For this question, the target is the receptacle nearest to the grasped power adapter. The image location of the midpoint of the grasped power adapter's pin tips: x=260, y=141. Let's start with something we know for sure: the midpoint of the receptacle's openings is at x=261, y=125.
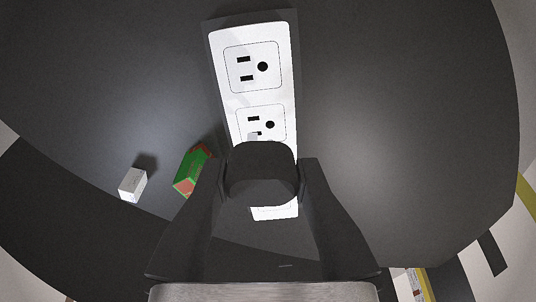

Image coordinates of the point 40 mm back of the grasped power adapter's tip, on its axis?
x=261, y=187

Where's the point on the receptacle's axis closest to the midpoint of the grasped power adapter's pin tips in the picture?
x=261, y=140

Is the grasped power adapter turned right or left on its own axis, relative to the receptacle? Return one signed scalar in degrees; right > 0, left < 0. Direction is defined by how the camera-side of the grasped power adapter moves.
7

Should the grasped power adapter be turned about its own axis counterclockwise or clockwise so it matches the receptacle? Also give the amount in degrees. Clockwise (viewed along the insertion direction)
Counterclockwise, 7 degrees

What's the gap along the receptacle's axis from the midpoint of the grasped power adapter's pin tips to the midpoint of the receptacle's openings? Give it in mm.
19.0 mm

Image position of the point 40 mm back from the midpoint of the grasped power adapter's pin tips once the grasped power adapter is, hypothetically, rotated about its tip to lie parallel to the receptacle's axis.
x=260, y=187

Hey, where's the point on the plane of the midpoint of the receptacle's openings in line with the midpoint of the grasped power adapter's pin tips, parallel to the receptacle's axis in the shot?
x=261, y=126

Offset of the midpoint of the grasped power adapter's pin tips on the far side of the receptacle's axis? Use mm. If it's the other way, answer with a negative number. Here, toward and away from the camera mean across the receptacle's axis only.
1.0

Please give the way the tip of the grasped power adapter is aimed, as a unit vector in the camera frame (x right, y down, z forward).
[-0.03, -0.61, 0.79]
